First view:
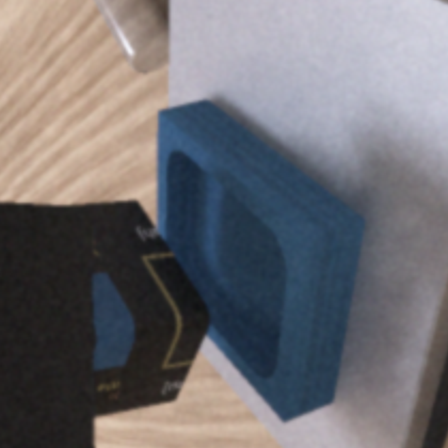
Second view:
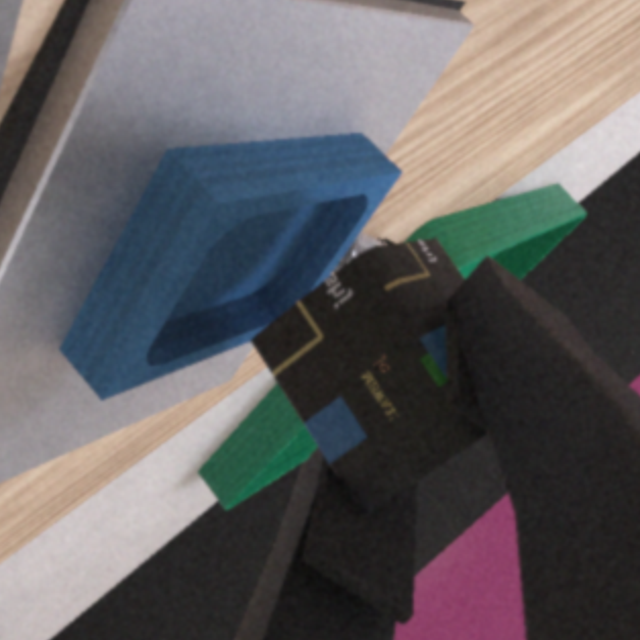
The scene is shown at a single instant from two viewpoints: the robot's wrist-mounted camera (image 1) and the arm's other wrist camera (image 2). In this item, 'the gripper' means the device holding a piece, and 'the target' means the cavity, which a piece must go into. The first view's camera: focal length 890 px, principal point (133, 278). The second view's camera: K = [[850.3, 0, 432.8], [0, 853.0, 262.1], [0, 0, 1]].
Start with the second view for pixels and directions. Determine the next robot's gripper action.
Tilt the piece's back end 10° to the right and 7° toward the viewer, pivoting on its leading end. Twist it 11° anticlockwise, as seen from its back end. Shift the piece 8.9 mm to the left. Then guide it straight in.
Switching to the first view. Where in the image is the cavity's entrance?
(218, 261)
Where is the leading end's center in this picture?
(152, 299)
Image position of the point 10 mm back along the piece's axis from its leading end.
(105, 306)
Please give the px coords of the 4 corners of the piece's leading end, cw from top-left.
(132, 192), (214, 316), (172, 409), (102, 285)
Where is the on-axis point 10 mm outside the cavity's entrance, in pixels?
(171, 276)
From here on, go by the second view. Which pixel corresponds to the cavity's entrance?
(265, 276)
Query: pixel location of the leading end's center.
(350, 286)
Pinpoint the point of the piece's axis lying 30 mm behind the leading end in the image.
(455, 442)
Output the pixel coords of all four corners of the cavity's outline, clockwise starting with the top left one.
(226, 221), (380, 190), (293, 314), (132, 376)
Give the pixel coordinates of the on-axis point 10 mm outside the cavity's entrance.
(305, 318)
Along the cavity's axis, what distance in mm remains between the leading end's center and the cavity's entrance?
11.6 mm
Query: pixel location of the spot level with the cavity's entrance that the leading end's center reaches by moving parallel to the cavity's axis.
(304, 238)
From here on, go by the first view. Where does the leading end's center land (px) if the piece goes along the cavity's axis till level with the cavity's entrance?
(205, 282)
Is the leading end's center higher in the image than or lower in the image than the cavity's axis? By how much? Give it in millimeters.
lower, 2.9 mm
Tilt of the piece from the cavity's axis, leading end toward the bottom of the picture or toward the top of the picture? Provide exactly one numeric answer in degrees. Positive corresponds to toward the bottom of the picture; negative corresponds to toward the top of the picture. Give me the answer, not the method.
+9
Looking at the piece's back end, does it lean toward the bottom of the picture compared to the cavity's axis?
no
